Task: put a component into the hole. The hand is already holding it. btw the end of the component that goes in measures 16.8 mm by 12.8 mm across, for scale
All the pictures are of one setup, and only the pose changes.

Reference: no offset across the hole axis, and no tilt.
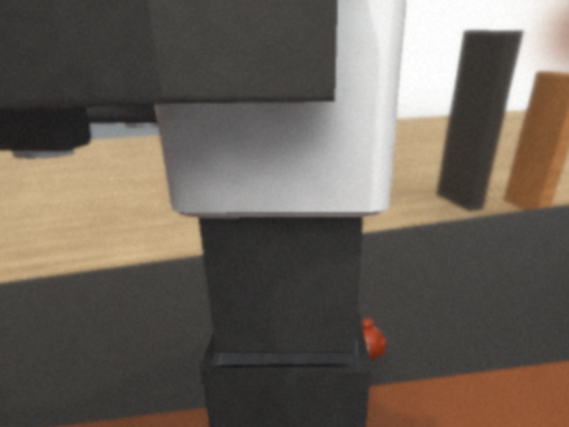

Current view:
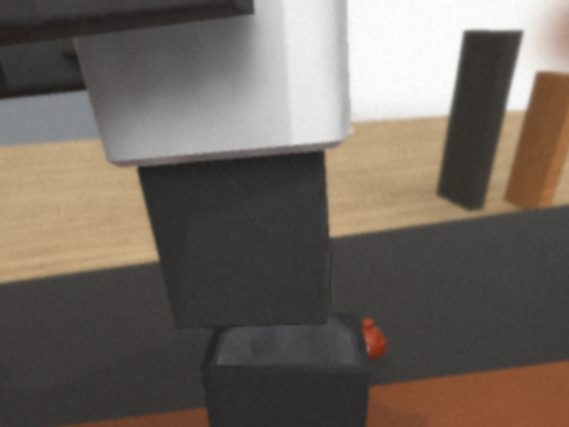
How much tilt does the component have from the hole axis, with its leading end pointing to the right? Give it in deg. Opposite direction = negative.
4

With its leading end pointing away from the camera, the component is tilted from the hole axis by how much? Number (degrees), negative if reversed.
-4

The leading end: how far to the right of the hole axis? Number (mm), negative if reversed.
-3.0

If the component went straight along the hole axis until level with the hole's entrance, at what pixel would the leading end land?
[265, 353]

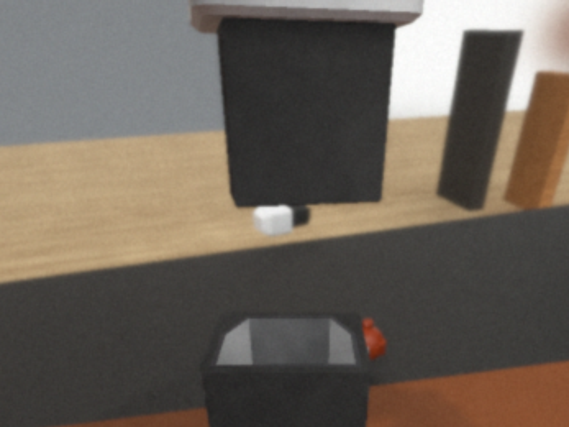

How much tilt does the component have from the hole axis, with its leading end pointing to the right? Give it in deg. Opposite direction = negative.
-1

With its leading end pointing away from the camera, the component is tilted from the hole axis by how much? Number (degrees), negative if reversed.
-1

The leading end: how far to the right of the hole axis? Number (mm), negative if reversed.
1.9

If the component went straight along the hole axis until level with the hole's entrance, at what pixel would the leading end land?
[300, 320]

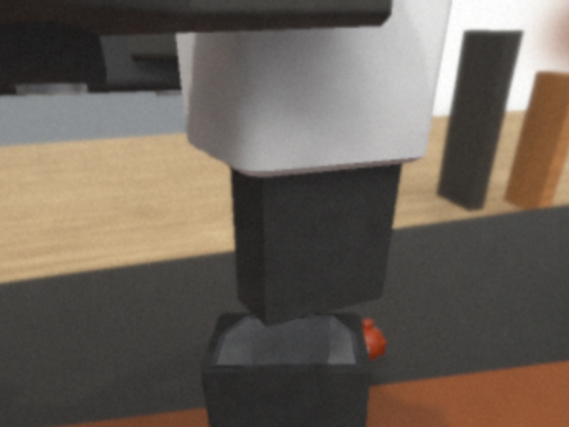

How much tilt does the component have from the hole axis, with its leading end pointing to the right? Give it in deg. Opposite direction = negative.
-2

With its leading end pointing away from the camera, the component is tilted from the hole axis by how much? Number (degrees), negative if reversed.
3

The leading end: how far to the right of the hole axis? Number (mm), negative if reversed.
1.9

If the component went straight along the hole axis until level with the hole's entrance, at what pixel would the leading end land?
[301, 332]

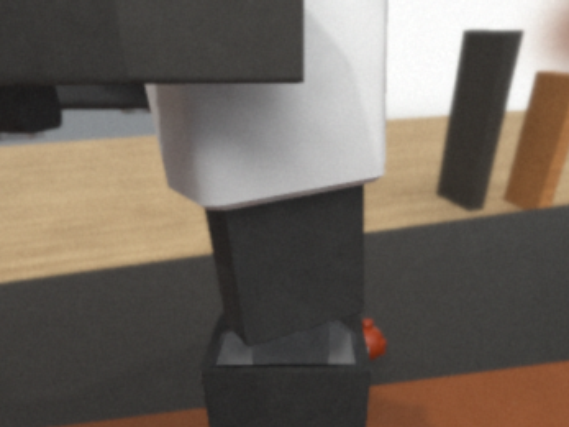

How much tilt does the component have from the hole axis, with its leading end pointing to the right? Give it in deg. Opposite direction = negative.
4

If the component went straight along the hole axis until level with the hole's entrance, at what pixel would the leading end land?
[287, 327]

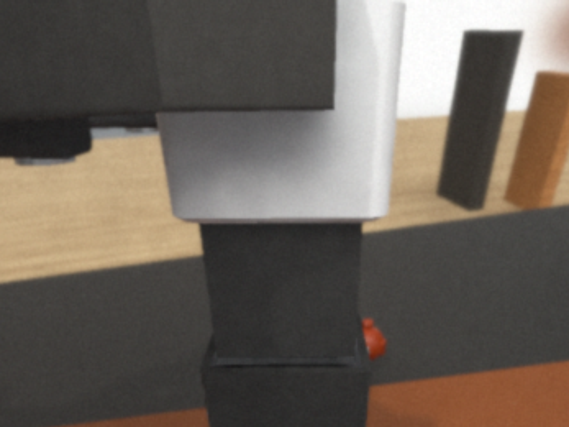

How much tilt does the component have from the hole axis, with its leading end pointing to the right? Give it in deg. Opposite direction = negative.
0

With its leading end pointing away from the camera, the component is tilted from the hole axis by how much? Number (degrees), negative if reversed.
0

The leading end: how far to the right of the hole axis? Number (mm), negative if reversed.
0.0

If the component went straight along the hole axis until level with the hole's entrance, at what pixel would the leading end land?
[287, 339]
